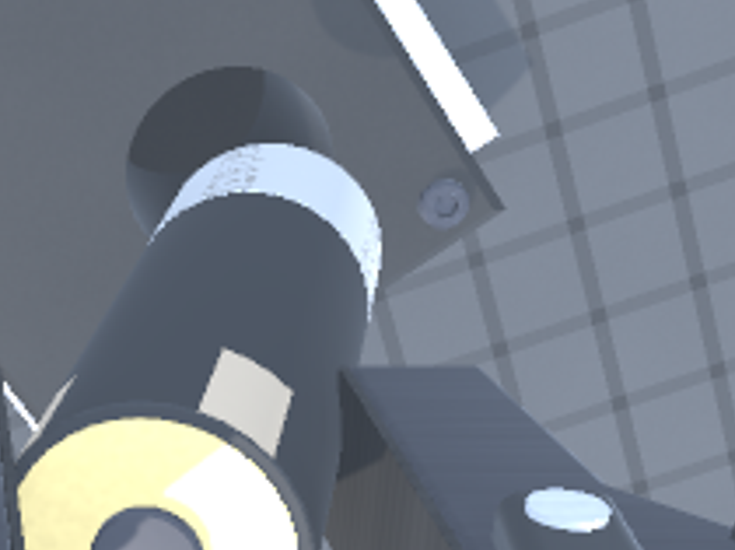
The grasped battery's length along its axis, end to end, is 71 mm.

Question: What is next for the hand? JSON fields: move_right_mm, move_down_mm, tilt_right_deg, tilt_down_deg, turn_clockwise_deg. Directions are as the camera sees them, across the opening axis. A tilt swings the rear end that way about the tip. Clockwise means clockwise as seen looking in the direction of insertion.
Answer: {"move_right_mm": 0.1, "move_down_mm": -1.2, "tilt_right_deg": 17, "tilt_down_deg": 0, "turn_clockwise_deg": 0}
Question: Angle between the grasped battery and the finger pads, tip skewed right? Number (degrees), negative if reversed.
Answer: +16.5
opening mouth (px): (229, 170)
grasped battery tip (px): (270, 248)
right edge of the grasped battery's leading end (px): (380, 257)
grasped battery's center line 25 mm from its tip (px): (238, 331)
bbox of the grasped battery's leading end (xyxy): [164, 143, 380, 349]
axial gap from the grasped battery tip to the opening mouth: 25.8 mm
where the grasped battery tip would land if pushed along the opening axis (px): (228, 181)
